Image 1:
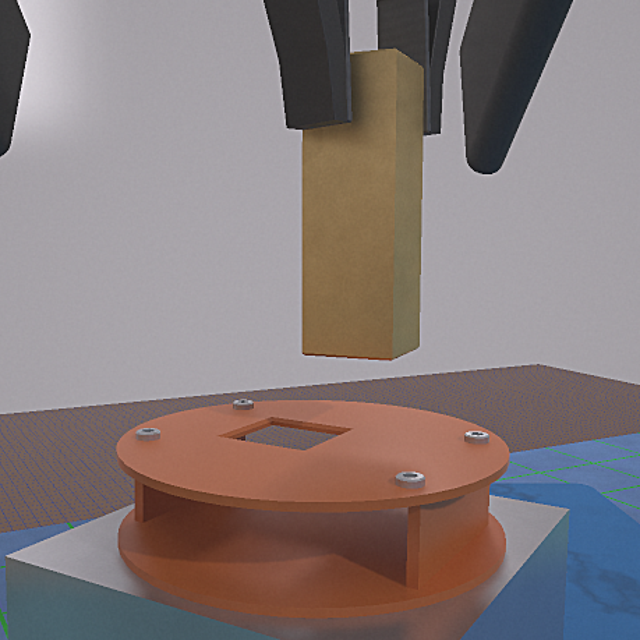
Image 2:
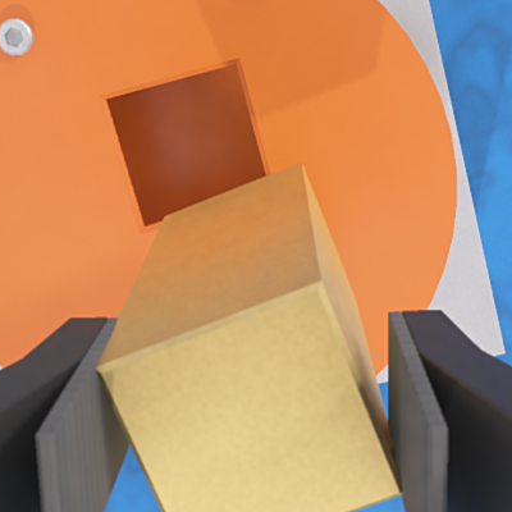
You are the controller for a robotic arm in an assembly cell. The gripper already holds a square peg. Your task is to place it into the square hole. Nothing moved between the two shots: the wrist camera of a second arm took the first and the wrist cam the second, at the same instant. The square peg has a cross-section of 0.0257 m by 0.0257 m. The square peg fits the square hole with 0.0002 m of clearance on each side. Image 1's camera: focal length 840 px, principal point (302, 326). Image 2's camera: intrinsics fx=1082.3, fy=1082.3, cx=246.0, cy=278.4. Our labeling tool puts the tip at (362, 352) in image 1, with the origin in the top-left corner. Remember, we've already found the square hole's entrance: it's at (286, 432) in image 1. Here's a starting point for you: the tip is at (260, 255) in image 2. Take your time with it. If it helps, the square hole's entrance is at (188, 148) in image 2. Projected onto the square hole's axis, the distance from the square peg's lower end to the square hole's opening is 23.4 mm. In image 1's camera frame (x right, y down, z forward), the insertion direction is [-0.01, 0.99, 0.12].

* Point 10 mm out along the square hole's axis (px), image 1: (286, 397)
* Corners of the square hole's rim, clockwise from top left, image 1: (221, 435), (272, 417), (349, 429), (302, 449)
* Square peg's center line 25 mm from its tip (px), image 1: (363, 262)
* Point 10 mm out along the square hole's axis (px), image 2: (184, 156)
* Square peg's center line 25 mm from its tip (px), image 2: (258, 294)
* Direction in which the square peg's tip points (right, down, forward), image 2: [0.02, -0.26, 0.96]
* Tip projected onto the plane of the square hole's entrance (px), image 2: (261, 225)
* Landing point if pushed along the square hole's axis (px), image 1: (360, 433)
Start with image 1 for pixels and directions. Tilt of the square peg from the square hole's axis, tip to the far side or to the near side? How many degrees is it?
1° to the near side
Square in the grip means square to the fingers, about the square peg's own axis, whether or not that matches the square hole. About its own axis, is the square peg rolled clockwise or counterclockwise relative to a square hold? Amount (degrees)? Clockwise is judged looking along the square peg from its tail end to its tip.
20° counterclockwise
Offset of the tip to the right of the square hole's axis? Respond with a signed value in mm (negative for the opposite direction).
+20.9
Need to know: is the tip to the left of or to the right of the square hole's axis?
Right
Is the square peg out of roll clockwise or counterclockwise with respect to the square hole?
Counterclockwise
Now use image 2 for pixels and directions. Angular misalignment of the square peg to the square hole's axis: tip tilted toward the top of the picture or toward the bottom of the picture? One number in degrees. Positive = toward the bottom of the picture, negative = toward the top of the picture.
+1
